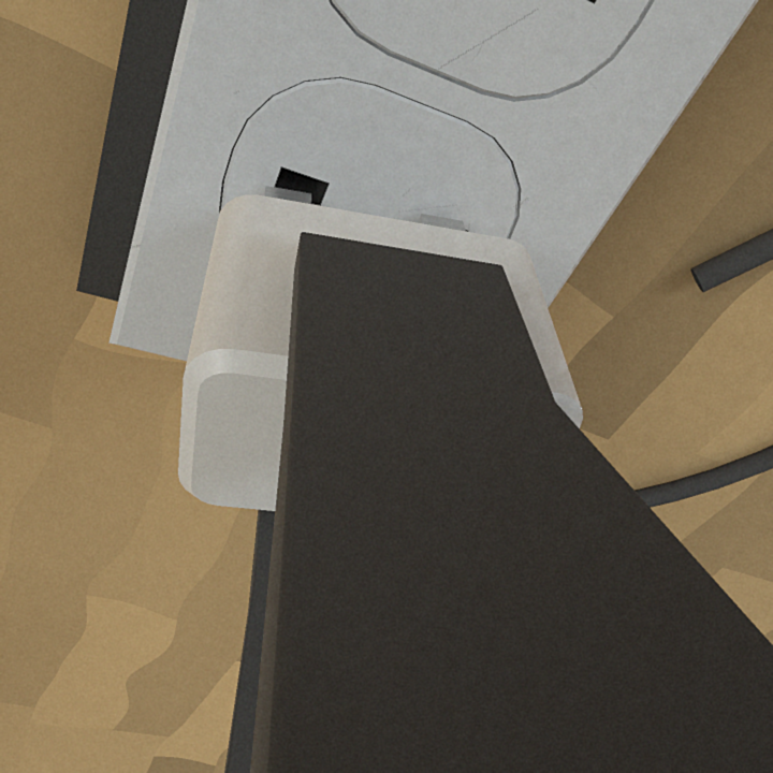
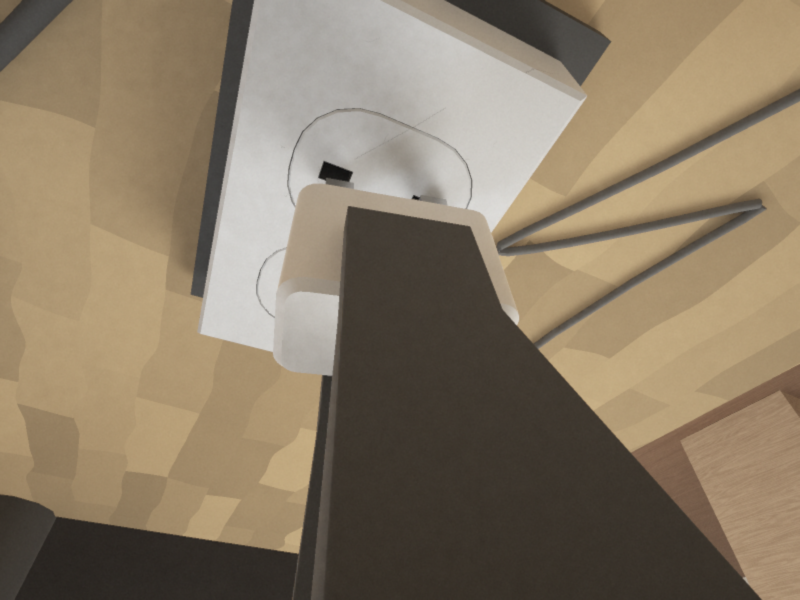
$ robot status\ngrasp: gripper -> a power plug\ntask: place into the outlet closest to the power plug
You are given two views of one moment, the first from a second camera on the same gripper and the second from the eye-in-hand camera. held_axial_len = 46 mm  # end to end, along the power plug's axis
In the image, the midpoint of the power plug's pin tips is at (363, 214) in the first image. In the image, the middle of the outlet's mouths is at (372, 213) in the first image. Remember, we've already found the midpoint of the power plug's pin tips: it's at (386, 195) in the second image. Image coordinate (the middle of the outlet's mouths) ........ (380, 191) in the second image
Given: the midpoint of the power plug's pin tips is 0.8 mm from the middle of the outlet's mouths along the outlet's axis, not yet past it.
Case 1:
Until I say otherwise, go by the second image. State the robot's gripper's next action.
Swing the power plug's rear end 3° left, pivoting on its tip. Roll it 10° clockwise, as seen from its rear end. Move the power plug 1 mm left. Then slide it straight in.
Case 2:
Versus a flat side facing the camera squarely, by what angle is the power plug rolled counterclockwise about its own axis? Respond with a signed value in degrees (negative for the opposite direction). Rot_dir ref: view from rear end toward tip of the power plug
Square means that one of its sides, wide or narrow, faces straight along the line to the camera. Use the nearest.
-14
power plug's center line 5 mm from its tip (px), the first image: (364, 233)
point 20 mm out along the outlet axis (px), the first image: (386, 295)
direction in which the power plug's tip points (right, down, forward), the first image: [-0.05, -0.69, 0.72]
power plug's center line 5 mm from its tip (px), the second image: (386, 206)
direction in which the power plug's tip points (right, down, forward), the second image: [-0.05, -0.69, 0.72]
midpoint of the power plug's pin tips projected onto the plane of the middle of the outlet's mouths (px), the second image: (386, 193)
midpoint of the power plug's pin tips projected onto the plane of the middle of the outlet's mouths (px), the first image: (363, 211)
